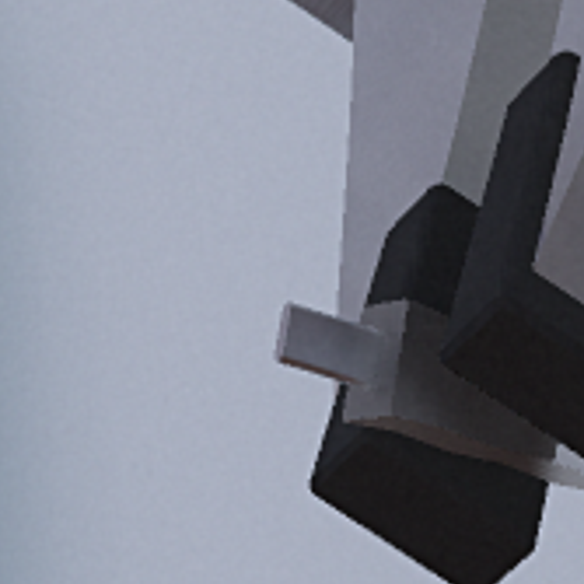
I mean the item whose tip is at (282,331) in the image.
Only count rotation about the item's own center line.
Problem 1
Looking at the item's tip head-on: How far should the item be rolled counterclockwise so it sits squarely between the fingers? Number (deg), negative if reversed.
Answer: 32

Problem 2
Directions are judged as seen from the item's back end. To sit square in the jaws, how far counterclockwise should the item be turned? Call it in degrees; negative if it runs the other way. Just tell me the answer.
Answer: -32

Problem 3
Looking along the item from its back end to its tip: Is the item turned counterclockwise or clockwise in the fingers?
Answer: counterclockwise

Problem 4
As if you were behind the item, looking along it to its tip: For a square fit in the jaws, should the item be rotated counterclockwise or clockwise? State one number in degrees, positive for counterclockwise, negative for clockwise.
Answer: -32

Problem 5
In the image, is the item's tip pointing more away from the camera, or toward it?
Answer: toward
